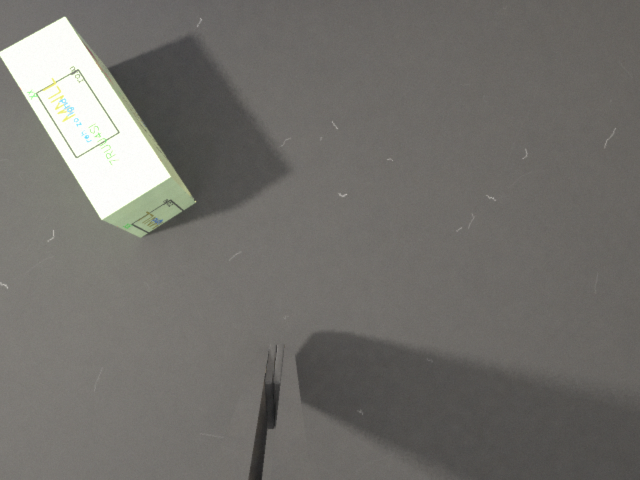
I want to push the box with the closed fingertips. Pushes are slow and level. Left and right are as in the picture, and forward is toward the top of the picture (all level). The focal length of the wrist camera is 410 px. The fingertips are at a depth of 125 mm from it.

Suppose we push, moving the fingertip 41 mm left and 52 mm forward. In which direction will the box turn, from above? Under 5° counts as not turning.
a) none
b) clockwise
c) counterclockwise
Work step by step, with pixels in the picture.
The push goes from (278, 366) to (155, 200).
In the picture, it goes mostly up.
The center of mass is at (104, 133). Projected to the push's height, it's at (114, 141).
The push's line passes through the center of mass.
Pushing up, through the center of mass, slides it with almost no turn.
Answer: a
